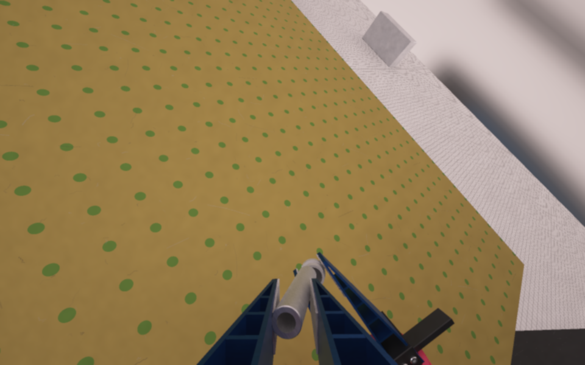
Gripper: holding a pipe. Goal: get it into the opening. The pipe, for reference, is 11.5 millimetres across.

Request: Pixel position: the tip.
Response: [307, 275]
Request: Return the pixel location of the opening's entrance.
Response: [313, 277]
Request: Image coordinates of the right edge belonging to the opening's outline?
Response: [322, 277]
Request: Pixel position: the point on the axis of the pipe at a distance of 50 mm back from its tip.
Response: [293, 306]
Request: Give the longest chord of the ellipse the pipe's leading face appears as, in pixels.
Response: 19 px
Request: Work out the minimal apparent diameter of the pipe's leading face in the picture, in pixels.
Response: 18 px
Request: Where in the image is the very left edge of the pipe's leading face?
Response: [298, 274]
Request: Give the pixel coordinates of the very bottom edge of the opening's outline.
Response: [313, 286]
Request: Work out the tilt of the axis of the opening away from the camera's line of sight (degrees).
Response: 11 degrees
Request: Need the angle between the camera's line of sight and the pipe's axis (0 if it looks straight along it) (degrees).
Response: 16 degrees
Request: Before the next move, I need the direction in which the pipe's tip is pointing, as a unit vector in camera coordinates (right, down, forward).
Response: [0.19, 0.13, 0.97]
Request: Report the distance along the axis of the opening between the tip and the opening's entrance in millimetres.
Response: Hard to tell from nearly end-on: probably 0 to 14 mm. A side view would settle it.
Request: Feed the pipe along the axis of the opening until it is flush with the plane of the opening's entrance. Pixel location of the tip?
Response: [307, 274]
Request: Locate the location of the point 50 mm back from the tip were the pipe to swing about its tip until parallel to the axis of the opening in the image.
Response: [305, 298]
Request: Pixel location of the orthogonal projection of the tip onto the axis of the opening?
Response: [313, 277]
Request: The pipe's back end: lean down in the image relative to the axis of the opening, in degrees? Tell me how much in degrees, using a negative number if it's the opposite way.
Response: 4
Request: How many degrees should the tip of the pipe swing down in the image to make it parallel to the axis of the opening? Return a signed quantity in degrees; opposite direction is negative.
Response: 4
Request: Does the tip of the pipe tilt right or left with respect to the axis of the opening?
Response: right
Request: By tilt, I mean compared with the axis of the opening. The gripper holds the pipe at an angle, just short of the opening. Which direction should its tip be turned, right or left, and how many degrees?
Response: Left, 6 degrees
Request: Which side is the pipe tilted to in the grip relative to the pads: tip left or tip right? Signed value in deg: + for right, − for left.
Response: 10
